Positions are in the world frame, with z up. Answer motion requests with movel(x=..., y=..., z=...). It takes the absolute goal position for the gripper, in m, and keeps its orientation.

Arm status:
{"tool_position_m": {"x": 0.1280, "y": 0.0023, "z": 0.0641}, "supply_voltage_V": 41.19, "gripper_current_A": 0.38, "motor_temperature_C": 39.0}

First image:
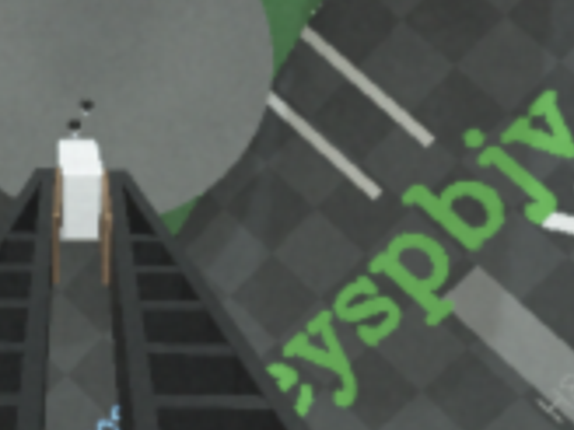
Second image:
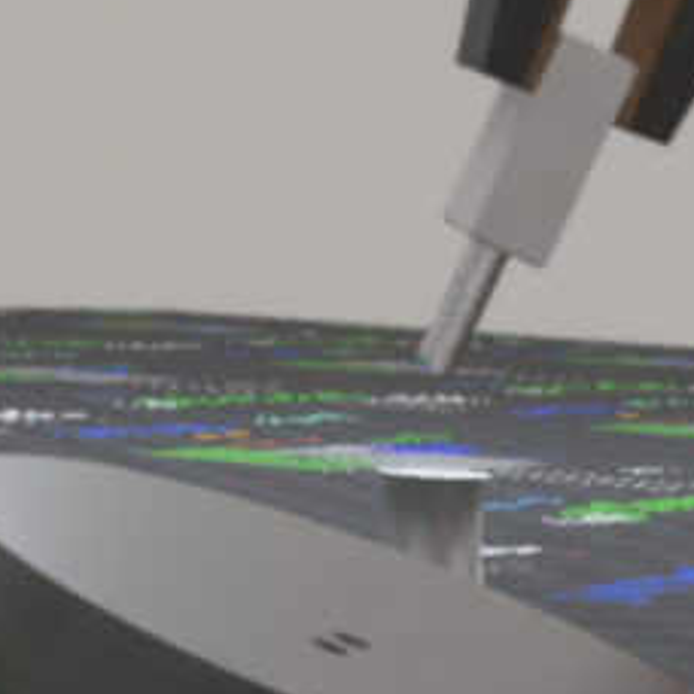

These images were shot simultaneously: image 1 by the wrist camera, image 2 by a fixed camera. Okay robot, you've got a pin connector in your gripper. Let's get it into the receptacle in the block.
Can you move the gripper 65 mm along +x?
movel(x=0.1930, y=0.0023, z=0.0641)
